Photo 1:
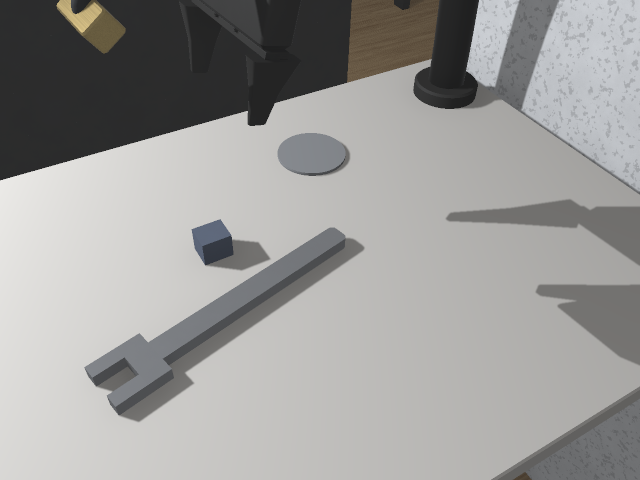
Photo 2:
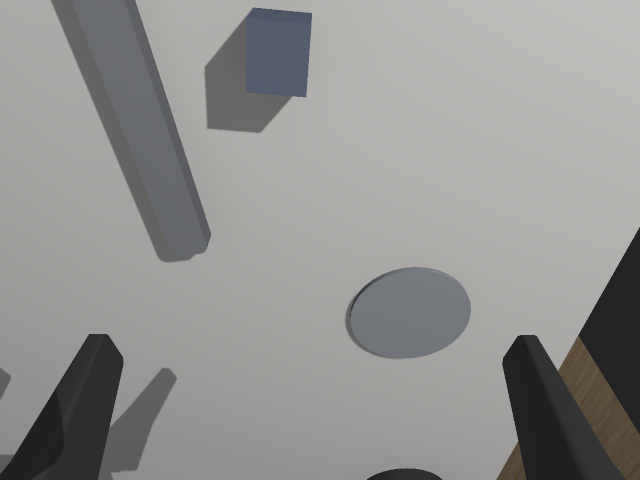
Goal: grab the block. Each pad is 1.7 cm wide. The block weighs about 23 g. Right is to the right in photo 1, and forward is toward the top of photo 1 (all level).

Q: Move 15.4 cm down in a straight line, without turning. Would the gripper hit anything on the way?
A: No
